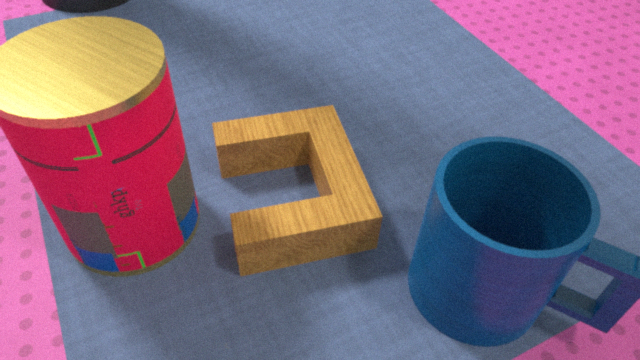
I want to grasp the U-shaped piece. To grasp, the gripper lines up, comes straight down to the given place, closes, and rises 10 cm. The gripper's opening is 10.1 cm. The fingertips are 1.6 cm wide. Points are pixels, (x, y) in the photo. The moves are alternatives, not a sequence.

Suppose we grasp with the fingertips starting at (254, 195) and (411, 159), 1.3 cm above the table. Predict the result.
It's held firmly, and lifts cleanly.

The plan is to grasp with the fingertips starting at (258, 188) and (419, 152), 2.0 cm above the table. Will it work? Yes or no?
Yes

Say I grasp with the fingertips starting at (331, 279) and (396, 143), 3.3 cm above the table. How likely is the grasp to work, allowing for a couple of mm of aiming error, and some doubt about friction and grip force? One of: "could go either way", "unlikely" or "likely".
unlikely

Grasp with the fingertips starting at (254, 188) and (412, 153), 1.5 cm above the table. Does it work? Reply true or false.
true

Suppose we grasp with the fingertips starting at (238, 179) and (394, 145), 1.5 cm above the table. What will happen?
It's held firmly, and lifts cleanly.

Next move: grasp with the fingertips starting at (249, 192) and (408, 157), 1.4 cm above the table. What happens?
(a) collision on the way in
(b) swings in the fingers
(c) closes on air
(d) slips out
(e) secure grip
e
